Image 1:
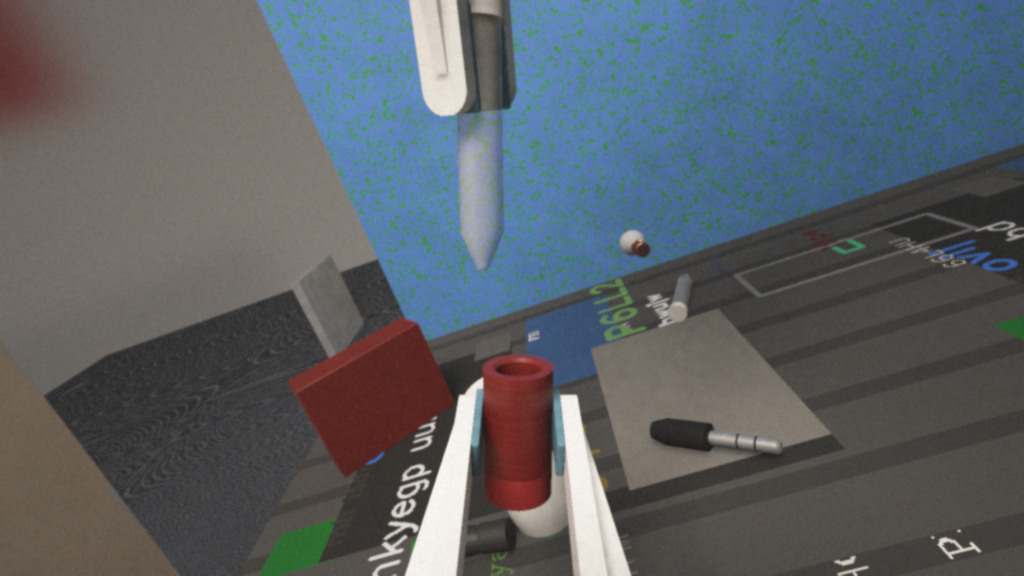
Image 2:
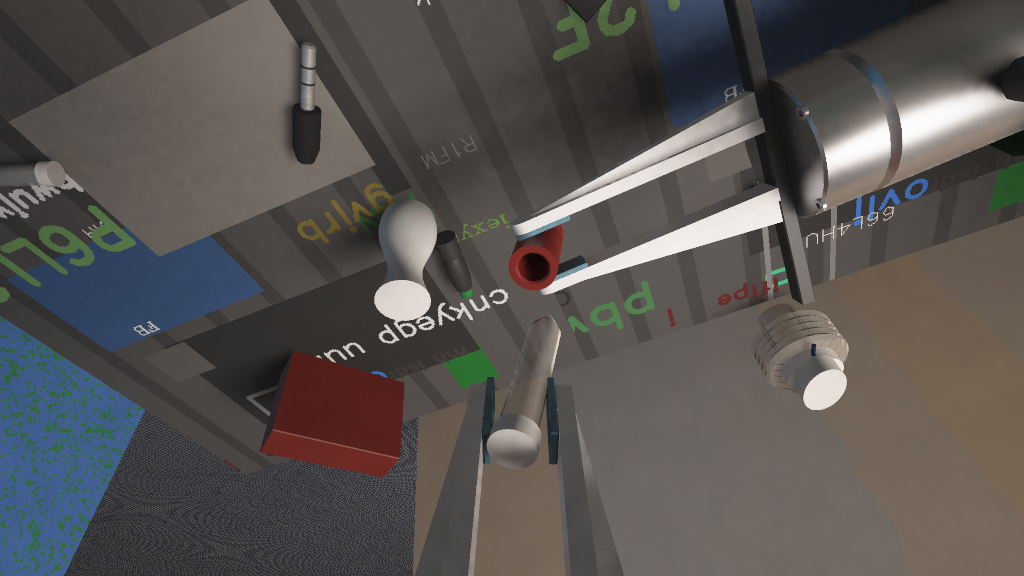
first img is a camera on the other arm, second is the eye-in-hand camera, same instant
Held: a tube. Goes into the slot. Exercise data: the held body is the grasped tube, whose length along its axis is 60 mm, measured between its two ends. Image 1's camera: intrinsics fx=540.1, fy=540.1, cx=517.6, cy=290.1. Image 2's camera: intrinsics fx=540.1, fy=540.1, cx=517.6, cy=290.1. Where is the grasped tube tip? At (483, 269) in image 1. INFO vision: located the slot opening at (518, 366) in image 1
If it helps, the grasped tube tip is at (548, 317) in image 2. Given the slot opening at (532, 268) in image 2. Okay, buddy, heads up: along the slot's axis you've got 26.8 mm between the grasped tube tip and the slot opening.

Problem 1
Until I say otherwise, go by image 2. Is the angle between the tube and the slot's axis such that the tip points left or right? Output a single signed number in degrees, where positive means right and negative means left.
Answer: 3
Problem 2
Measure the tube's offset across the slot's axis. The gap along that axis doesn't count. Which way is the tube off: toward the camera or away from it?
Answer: Away from the camera, 4 mm.
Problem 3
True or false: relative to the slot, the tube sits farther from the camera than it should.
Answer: True
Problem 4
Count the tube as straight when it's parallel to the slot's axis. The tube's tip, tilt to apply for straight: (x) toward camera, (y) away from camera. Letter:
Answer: y
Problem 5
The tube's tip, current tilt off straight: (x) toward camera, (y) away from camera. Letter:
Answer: x
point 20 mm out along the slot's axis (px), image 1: (518, 291)
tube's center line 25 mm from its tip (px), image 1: (480, 161)
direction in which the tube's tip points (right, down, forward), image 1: [0.01, 0.99, 0.17]
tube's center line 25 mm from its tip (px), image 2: (536, 361)
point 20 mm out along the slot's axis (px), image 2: (526, 292)
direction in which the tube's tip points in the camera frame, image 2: [0.19, -0.46, 0.87]
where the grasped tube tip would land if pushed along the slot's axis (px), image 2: (554, 283)
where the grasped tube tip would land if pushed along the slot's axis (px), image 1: (484, 374)
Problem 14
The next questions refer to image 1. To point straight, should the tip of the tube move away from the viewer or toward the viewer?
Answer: away
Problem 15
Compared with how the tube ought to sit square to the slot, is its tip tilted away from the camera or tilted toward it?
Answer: Toward it
